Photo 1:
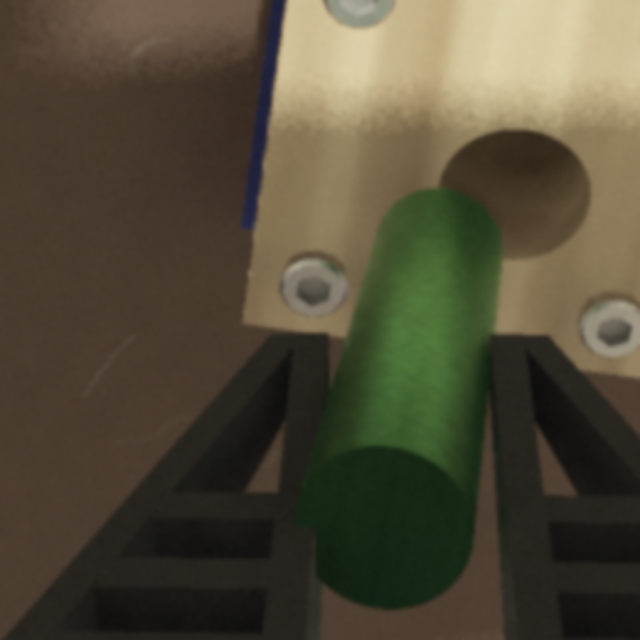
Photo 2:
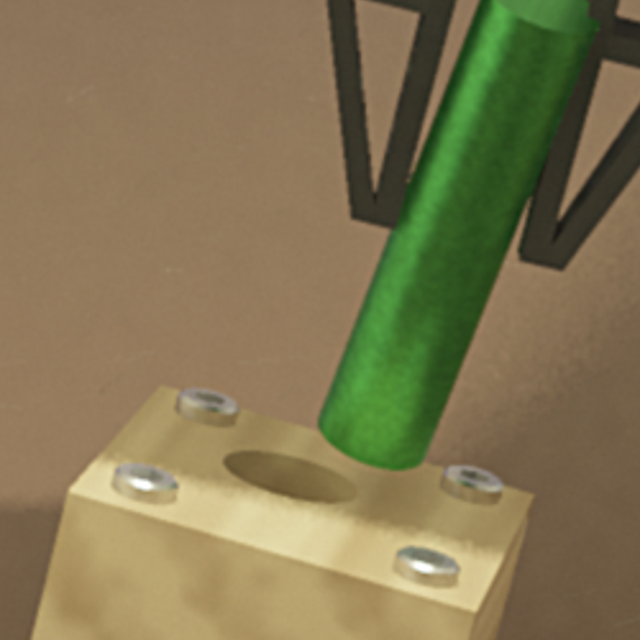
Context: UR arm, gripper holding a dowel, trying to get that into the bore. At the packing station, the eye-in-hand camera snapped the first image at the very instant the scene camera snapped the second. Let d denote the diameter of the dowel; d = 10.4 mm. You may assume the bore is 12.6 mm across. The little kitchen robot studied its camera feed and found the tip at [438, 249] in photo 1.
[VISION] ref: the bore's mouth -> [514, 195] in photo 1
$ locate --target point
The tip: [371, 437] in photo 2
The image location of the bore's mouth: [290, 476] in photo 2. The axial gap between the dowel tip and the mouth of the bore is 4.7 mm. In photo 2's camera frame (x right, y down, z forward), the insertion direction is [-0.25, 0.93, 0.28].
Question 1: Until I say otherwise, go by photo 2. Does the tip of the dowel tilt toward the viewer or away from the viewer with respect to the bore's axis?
Away
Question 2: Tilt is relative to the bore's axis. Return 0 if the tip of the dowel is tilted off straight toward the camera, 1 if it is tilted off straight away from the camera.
1
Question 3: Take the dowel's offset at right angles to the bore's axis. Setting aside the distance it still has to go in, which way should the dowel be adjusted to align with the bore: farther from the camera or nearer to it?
Nearer
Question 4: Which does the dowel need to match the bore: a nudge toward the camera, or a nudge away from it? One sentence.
It needs a nudge toward the camera.
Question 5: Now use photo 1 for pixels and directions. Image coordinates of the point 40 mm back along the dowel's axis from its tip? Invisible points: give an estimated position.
[392, 483]
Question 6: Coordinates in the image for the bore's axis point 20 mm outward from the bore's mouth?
[529, 339]
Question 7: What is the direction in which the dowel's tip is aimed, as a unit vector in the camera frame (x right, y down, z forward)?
[0.16, -0.22, 0.96]
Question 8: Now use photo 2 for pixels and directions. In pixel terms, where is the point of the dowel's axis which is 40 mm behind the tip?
[521, 57]
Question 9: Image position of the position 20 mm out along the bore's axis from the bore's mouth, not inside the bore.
[345, 268]
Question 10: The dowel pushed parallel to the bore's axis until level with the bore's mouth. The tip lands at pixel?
[358, 486]
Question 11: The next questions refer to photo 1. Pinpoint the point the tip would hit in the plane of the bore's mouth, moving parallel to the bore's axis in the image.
[437, 217]
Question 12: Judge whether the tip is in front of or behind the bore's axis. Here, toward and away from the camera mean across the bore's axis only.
Behind
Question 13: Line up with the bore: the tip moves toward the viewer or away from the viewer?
Toward
